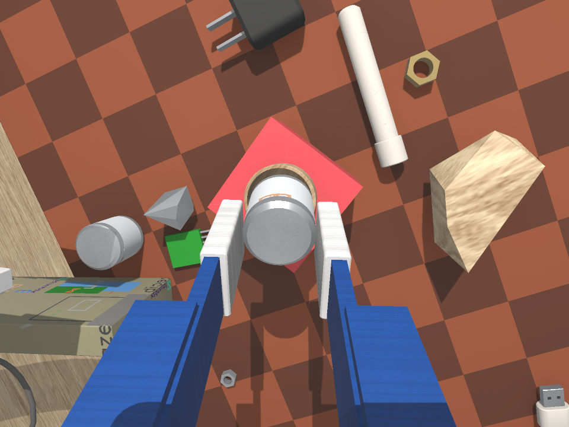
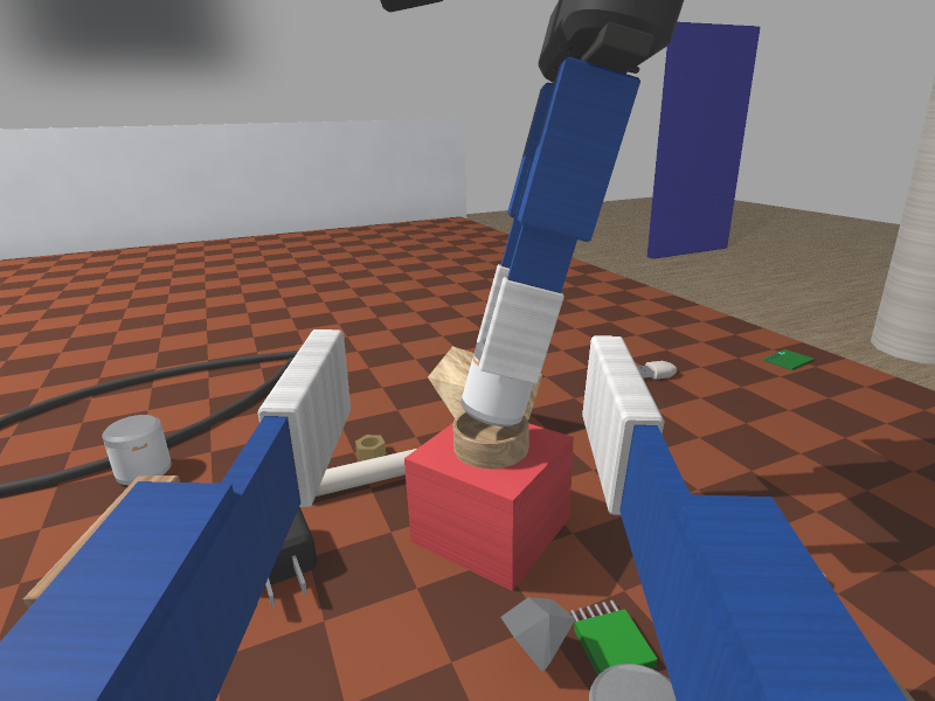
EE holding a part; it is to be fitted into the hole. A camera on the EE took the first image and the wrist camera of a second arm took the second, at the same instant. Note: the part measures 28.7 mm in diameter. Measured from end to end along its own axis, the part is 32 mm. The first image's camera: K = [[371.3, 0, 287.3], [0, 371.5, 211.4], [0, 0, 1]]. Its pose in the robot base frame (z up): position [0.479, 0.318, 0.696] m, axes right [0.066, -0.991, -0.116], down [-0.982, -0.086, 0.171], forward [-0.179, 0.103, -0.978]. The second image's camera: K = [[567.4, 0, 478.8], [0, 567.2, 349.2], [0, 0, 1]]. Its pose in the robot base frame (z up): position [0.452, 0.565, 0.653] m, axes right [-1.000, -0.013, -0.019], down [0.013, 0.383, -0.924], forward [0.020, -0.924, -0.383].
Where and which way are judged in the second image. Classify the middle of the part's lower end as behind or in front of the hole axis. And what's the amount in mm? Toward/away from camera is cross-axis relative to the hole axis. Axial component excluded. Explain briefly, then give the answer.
Leading end at (490, 413), hole at (490, 422)
Gap along the axis ≈ 3.8 mm
Pushed straight in, it lands at (490, 421)
Its miss has a component of 1.7 px away from the viewer
Scale that way ≈ 1.1 px/mm
Offset = 1.7 / 1.1 = 1.5 mm
Answer: Behind, 1.5 mm
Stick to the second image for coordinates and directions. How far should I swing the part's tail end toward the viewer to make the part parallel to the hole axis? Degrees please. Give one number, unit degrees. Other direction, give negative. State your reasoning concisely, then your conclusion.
If it were straight, the part would be seen about 61° from end-on
It's seen about 69° from end-on
Its tail end leans 69 - 61 = 8° away from the viewer, so its leading end points toward the viewer
Answer: 8
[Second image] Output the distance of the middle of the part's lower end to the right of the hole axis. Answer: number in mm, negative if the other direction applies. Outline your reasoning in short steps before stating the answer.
Leading end at (490, 413), hole at (490, 422)
Gap along the axis ≈ 3.8 mm
Pushed straight in, it lands at (490, 421)
Its miss has a component of 0.2 px to the left
Scale that way ≈ 2.2 px/mm
Offset = 0.2 / 2.2 = 0.1 mm
Answer: -0.1
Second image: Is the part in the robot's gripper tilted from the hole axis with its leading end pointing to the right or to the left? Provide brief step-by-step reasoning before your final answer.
Leading end at (490, 413)
10 mm back along its center line: (496, 393)
If it were straight, that would be at (490, 394)
The difference has a component of 6.1 px to the right
At about 2.24 px/mm, that's 6.1 / 2.24 = 2.7 mm
Its tail end leans asin(2.7 / 10) = 16° that way, so its leading end points to the left
Answer: Left
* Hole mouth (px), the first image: (279, 201)
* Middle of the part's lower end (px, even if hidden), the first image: (281, 202)
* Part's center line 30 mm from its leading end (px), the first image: (279, 234)
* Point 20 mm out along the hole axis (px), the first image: (272, 207)
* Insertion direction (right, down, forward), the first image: [0.12, -0.17, 0.98]
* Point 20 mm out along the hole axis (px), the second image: (490, 383)
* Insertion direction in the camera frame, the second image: [0.02, 0.92, 0.38]
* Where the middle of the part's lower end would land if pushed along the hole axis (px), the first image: (282, 201)
